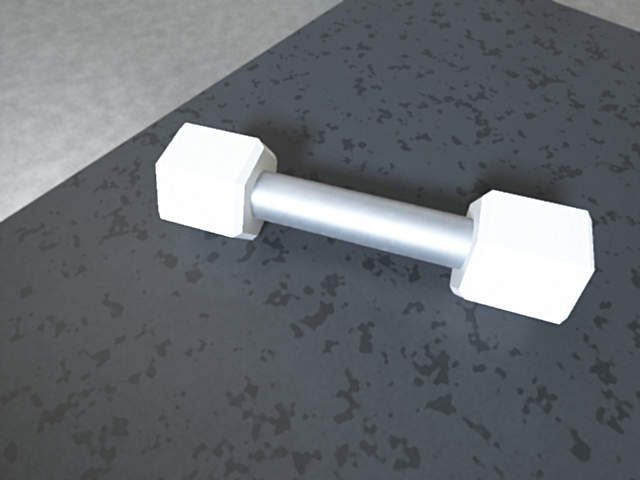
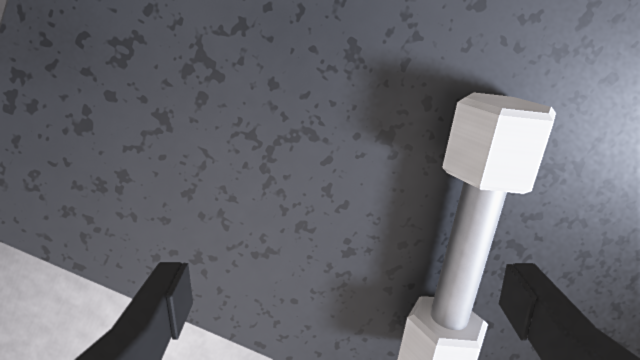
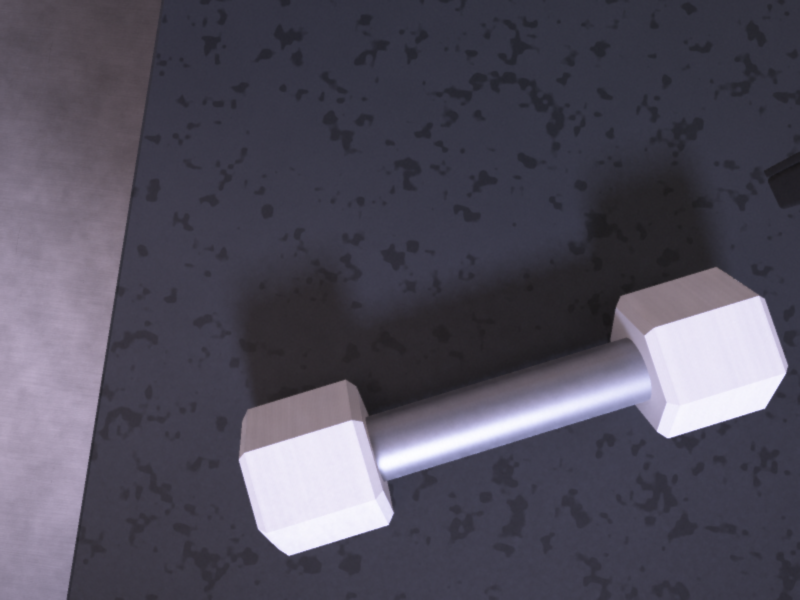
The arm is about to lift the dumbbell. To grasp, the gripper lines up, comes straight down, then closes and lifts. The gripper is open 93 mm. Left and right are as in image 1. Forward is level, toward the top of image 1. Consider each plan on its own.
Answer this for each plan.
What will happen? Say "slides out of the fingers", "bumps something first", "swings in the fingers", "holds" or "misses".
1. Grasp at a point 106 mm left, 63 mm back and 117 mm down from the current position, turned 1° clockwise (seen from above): slides out of the fingers
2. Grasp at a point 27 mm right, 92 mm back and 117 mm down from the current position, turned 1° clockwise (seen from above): misses
